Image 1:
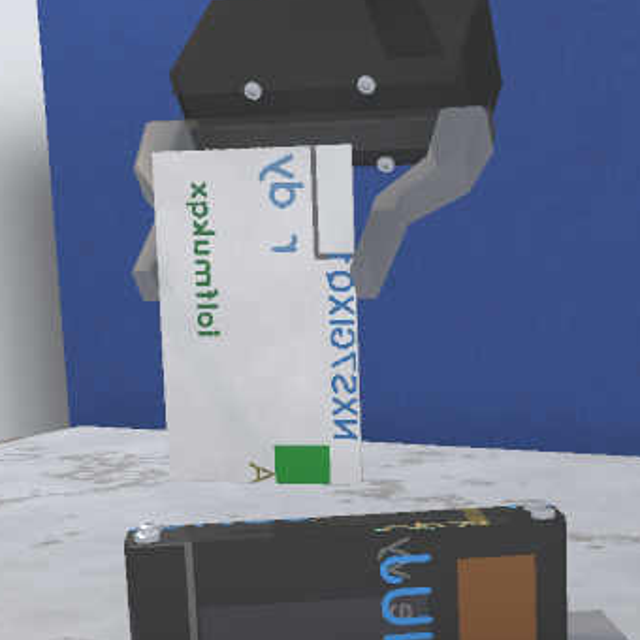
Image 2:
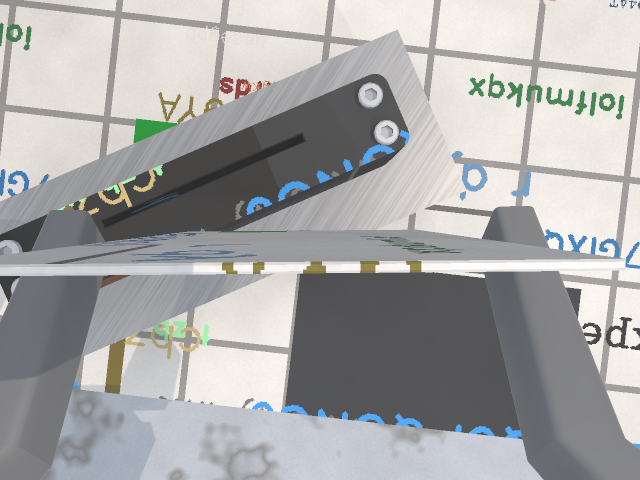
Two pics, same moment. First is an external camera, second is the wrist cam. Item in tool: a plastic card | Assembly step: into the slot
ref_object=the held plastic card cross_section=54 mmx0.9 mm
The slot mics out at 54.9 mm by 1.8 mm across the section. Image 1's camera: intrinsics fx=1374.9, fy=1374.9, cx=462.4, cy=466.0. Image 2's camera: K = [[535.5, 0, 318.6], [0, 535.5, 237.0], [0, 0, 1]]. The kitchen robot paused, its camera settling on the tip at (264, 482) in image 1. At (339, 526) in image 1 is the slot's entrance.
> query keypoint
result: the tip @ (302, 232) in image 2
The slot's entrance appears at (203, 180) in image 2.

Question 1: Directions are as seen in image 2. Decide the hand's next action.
Roll the plastic card 23° counterclockwise, as seen from its tail end. Move the plastic card 25.2 mm left and 13.0 mm up in the image. Then guide it straight in.
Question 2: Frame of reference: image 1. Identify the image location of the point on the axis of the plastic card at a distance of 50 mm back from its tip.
(256, 291)
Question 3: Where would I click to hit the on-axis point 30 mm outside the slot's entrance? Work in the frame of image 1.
(334, 407)
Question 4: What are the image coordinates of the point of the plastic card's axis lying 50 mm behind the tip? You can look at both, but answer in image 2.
(294, 243)
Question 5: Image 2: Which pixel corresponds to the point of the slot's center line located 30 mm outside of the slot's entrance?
(170, 166)
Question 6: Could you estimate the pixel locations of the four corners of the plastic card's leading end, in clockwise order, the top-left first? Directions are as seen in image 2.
(194, 231), (410, 229), (410, 233), (194, 235)
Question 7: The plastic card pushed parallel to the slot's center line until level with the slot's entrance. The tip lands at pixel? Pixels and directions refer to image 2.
(303, 232)
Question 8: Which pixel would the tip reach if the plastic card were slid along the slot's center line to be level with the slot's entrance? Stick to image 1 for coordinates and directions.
(265, 512)
